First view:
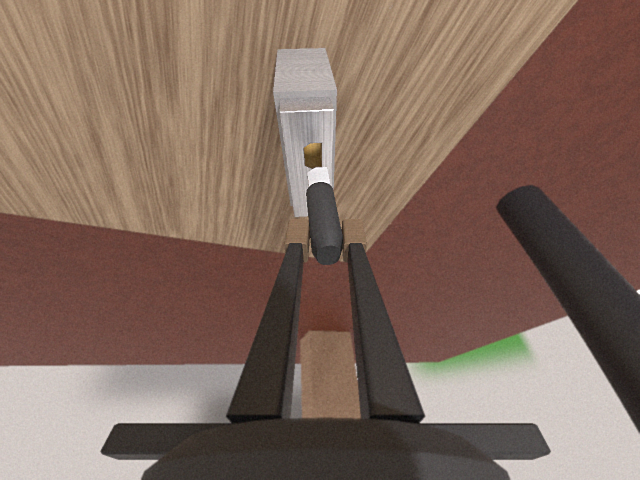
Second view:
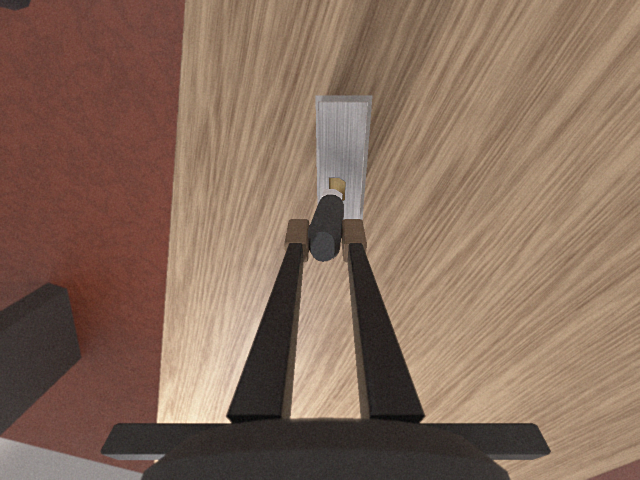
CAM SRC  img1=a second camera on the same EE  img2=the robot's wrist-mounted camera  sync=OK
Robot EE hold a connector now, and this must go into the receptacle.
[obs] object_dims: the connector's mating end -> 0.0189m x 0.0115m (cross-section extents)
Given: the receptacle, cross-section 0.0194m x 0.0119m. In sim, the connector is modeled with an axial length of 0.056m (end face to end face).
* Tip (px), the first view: (317, 180)
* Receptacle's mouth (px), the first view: (313, 156)
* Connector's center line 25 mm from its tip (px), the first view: (321, 209)
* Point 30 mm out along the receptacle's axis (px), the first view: (315, 185)
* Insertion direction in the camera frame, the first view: [-0.09, -0.79, 0.61]
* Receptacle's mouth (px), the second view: (337, 190)
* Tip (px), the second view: (333, 203)
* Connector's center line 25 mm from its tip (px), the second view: (329, 219)
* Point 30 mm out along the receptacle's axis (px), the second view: (334, 205)
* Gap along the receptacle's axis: 25 mm
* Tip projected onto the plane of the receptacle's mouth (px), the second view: (335, 190)
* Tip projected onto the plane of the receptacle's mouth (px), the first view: (314, 156)
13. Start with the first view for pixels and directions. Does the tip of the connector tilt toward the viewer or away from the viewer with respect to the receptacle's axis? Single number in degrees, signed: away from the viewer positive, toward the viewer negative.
0
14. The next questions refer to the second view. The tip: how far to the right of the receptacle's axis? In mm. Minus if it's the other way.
-1
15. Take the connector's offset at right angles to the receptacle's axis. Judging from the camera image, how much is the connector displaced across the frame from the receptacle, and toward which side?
1 mm toward the left
